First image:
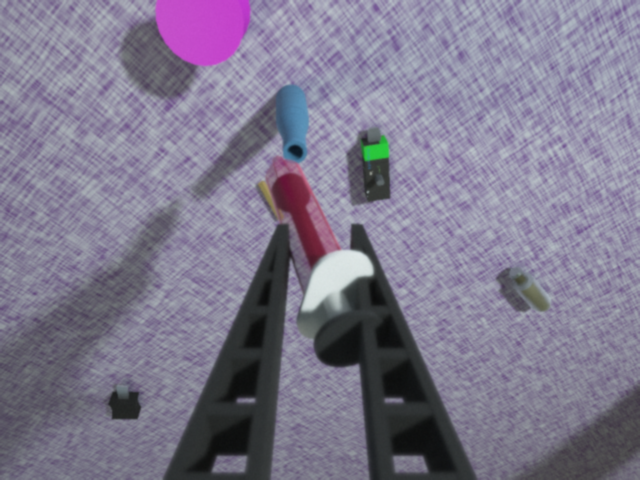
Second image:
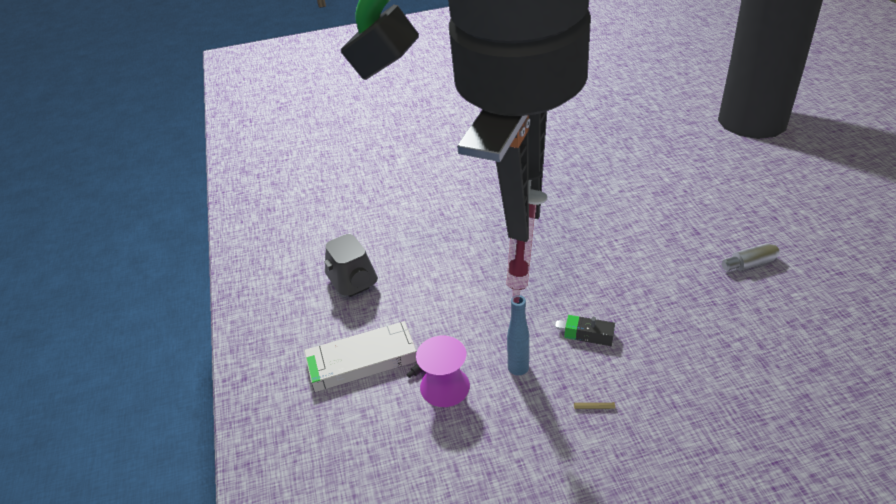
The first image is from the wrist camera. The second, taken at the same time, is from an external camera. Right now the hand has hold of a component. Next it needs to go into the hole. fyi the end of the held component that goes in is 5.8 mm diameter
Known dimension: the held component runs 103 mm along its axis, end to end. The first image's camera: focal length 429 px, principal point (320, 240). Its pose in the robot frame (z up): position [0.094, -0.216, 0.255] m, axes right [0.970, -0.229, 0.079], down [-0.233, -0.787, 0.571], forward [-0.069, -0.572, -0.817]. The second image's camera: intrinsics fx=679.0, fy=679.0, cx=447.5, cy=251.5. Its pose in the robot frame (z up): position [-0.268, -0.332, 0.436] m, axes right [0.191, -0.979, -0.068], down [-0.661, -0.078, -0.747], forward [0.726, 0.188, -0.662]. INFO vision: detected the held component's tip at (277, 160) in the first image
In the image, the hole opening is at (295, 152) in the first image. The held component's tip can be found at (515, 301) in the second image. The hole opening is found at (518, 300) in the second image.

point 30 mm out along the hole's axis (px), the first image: (297, 184)
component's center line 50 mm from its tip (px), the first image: (303, 223)
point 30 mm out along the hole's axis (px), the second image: (518, 270)
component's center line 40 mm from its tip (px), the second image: (519, 254)
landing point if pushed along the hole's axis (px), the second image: (515, 307)
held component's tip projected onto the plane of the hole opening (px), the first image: (277, 154)

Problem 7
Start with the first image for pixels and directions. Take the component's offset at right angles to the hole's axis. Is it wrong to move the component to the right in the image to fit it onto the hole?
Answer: No

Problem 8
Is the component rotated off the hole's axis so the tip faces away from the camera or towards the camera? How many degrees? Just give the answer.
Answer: towards, 1°

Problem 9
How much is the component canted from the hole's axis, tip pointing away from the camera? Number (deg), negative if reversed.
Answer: -1

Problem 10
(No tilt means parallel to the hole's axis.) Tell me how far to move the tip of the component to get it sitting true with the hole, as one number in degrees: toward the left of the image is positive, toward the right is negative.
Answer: -10°

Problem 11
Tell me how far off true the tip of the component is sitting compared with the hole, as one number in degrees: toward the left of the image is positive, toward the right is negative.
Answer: 10°
